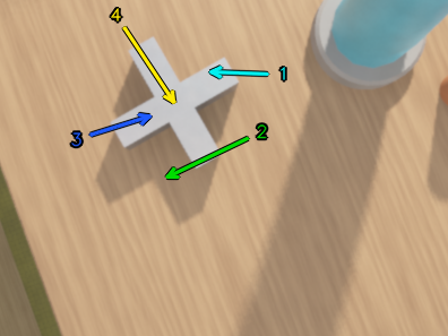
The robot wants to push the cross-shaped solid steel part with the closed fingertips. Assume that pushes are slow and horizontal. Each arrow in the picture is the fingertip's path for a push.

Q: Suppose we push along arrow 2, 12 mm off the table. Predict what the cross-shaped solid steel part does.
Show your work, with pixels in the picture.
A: The push goes from (247, 138) to (167, 176).
In the picture, it goes mostly left.
The center of mass is at (175, 105).
The push's line passes below the center of mass.
Pushing left, below the center of mass, turns it clockwise.
Answer: It slides, and turns clockwise by about 40° (seen from above).
